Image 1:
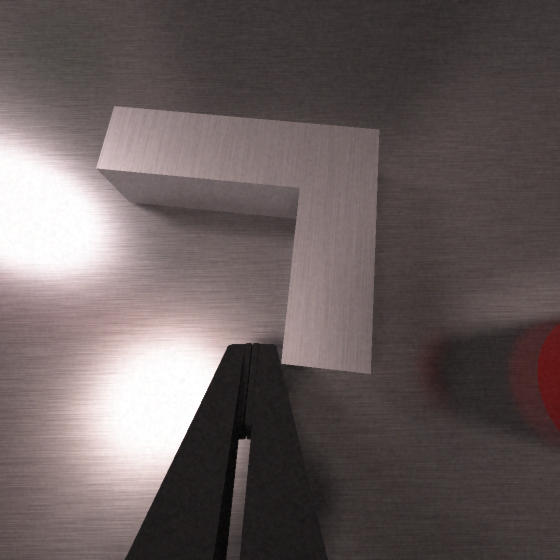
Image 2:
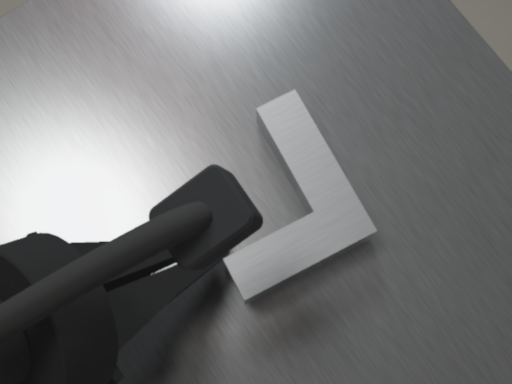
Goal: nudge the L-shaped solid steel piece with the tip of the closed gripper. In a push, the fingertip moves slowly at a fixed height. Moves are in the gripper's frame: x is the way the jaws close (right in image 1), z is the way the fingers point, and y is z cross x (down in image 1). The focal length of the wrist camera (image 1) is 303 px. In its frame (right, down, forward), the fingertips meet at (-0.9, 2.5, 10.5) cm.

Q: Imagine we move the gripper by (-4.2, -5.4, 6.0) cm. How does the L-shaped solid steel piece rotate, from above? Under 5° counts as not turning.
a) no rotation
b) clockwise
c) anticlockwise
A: b
